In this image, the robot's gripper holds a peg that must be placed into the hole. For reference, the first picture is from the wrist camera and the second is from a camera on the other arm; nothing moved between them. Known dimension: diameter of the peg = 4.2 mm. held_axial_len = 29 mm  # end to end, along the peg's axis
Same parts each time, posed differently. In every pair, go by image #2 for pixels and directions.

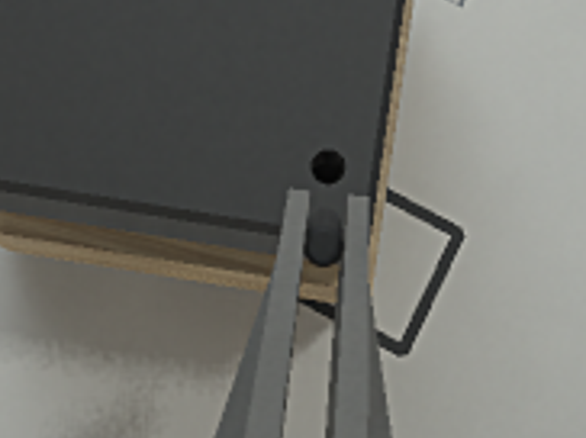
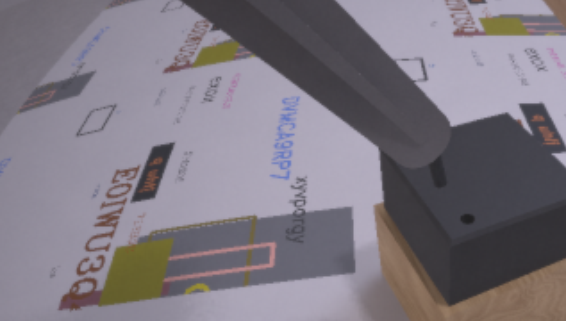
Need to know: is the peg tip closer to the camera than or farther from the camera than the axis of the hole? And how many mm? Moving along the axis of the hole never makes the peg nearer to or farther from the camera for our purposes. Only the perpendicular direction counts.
closer, 5 mm
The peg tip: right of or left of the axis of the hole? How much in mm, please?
left, 9 mm
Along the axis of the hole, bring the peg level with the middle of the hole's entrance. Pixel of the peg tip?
(440, 229)

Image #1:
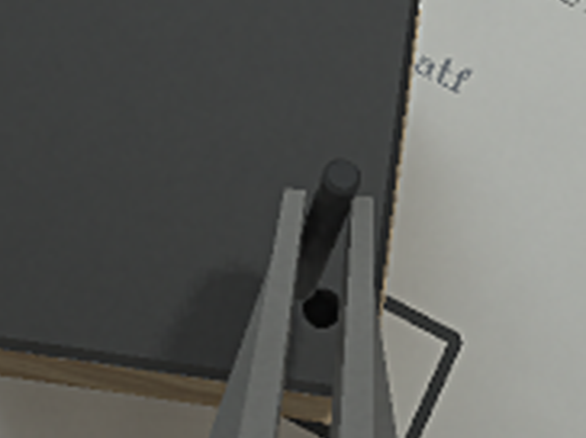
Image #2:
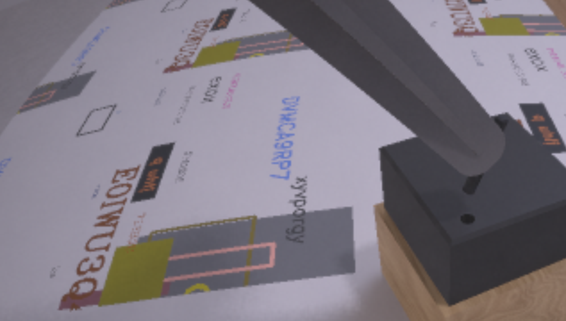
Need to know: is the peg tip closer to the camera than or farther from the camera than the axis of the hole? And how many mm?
farther, 4 mm
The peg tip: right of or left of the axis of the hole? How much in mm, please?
0 mm
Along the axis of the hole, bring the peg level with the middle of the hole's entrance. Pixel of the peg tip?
(466, 210)

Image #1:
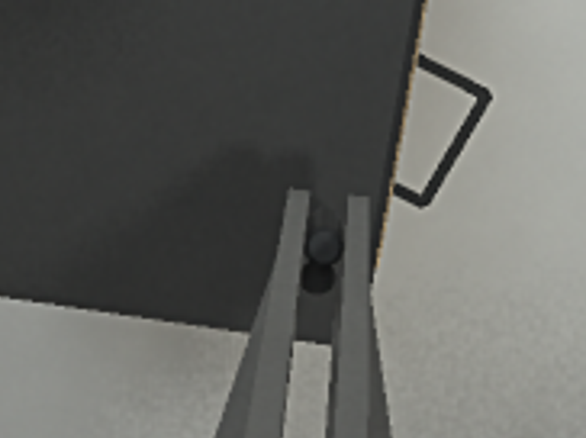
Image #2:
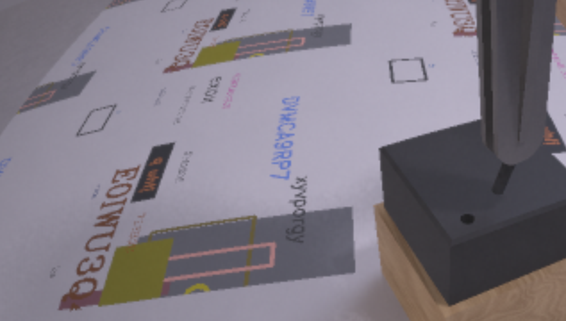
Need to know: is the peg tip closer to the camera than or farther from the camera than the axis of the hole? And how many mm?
farther, 6 mm
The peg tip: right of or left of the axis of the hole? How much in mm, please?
right, 9 mm
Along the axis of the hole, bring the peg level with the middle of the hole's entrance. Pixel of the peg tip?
(495, 208)

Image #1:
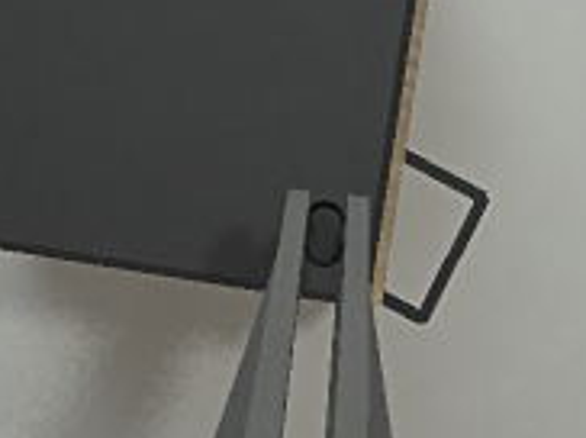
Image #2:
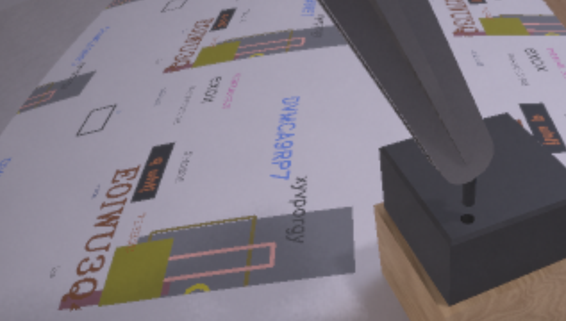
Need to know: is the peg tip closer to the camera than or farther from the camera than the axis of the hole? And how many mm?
0 mm
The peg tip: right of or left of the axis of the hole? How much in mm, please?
0 mm
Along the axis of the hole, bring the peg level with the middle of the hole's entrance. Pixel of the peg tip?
(467, 219)

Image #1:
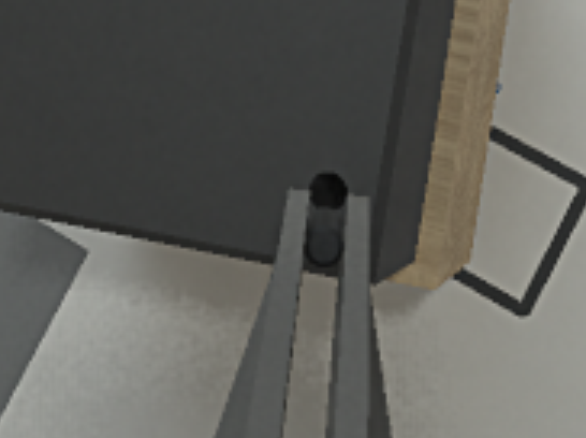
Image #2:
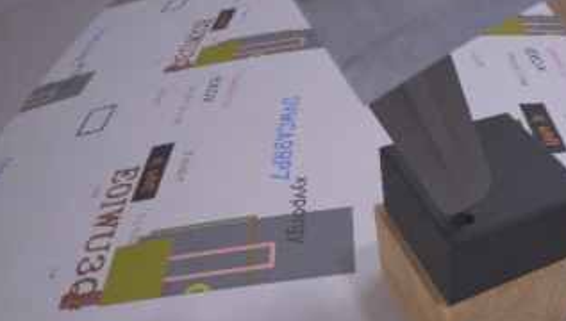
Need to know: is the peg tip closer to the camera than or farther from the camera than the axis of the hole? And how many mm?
closer, 2 mm
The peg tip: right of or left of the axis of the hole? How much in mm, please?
left, 3 mm
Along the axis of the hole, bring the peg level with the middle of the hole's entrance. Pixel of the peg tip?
(457, 223)
